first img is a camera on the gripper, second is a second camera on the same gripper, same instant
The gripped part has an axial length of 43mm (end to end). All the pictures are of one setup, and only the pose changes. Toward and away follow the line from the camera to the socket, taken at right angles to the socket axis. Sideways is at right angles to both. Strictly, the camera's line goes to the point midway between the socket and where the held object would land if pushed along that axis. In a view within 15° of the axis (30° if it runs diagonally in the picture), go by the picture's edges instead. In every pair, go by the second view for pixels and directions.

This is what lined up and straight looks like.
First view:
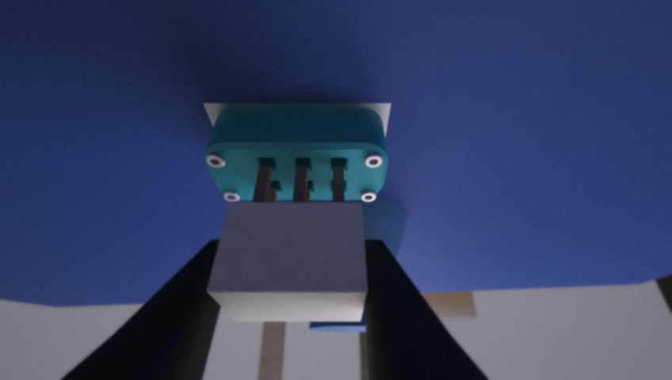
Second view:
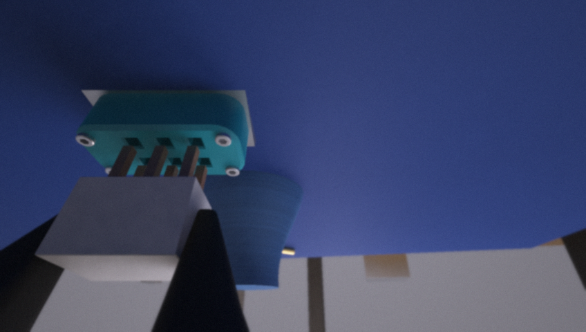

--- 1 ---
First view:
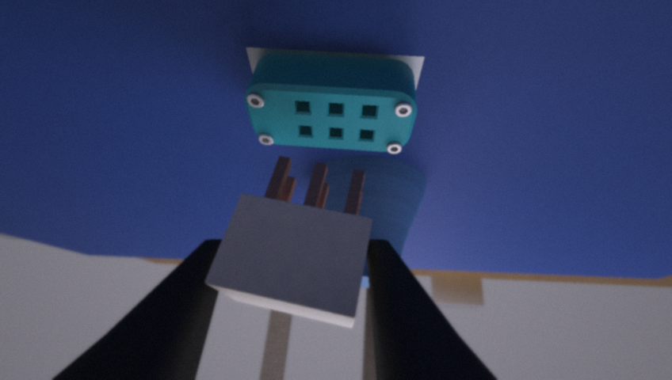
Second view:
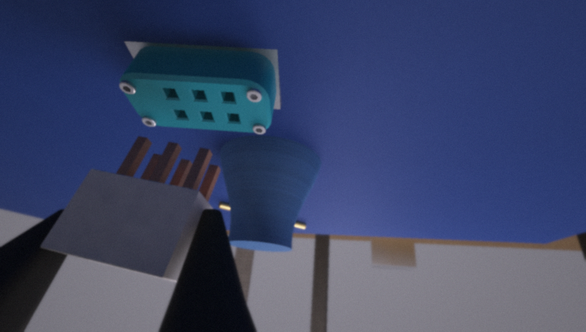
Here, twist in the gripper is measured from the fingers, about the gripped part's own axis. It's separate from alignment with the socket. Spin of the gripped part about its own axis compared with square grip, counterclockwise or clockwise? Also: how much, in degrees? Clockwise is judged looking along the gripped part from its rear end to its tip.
counterclockwise, 1 deg

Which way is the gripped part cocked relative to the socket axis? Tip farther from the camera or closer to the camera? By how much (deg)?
closer, 8 deg
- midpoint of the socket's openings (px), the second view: [202, 106]
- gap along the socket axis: 24 mm

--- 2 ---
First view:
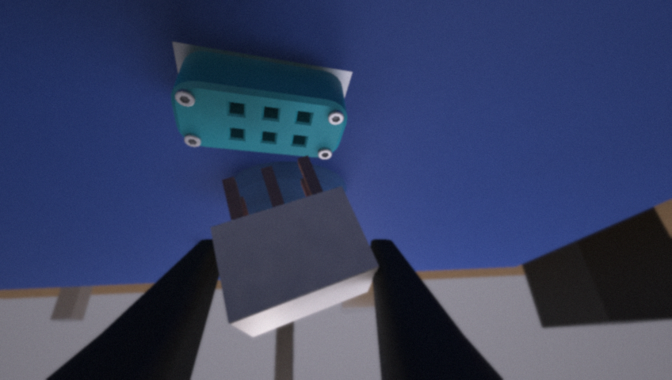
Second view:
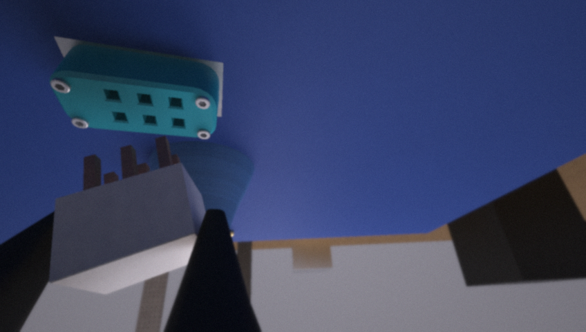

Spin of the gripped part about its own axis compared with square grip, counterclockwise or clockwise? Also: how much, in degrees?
clockwise, 1 deg
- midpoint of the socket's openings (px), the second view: [146, 110]
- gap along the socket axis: 25 mm

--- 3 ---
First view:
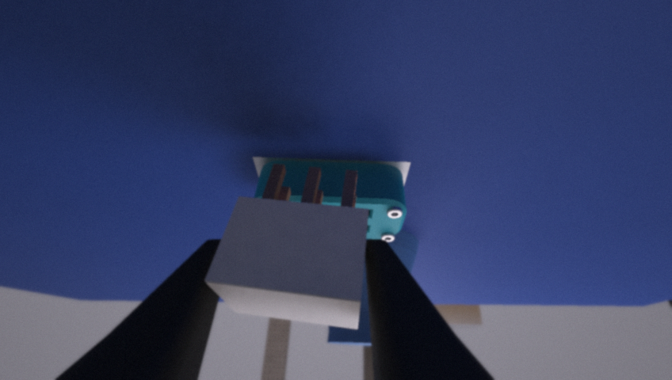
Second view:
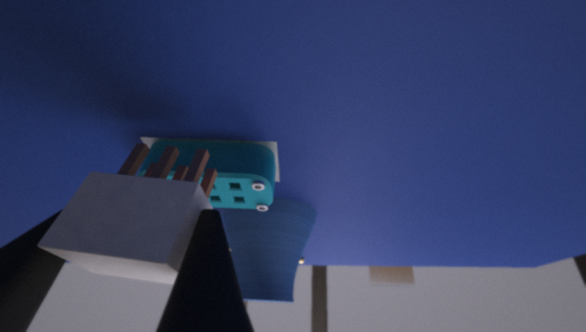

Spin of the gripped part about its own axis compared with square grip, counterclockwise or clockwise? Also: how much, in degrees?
counterclockwise, 2 deg

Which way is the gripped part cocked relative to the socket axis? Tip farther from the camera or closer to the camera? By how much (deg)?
closer, 2 deg
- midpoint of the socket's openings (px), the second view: [211, 192]
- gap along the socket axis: 1 mm

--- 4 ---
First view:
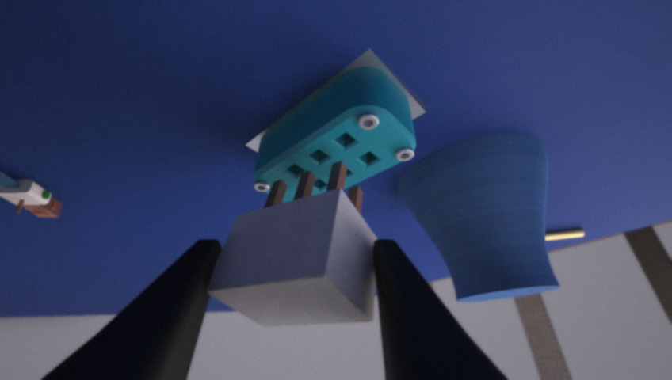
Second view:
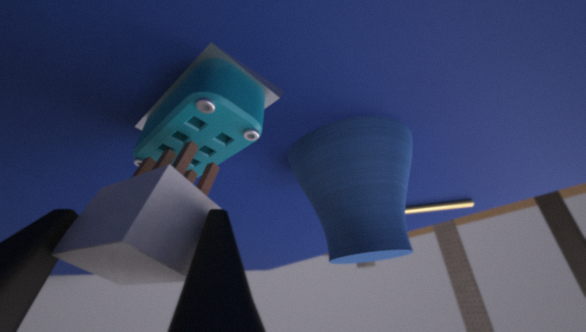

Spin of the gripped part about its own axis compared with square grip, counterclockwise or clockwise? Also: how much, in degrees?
counterclockwise, 29 deg

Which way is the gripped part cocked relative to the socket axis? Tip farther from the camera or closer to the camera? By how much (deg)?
farther, 5 deg
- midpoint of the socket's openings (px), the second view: [193, 144]
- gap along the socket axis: 7 mm
